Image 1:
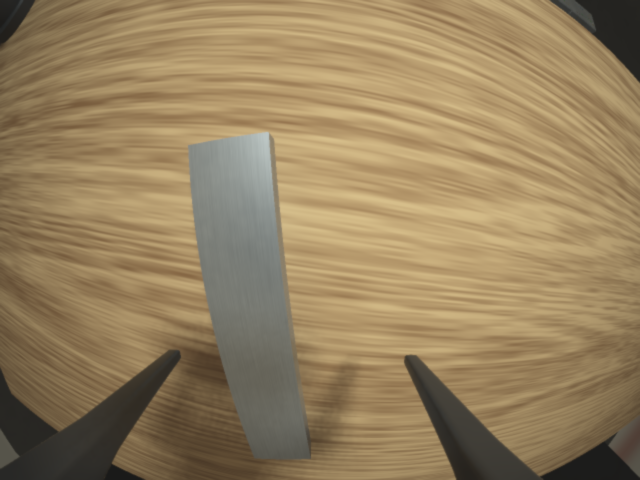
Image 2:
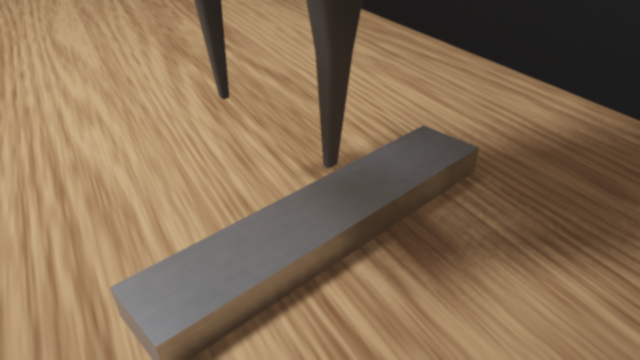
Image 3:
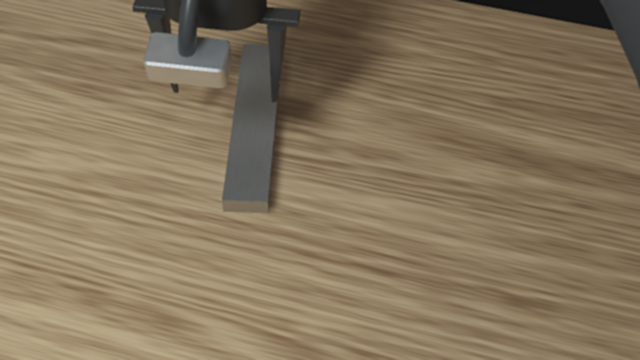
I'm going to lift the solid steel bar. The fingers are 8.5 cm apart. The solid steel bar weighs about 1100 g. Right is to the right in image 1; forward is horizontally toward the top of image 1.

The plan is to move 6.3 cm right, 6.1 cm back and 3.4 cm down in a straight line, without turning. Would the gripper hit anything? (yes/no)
no
